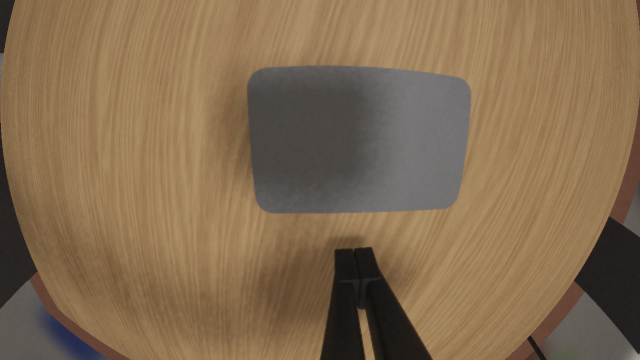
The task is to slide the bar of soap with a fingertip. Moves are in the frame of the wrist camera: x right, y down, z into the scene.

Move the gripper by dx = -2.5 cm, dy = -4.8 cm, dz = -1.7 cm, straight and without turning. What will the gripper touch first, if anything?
The bar of soap
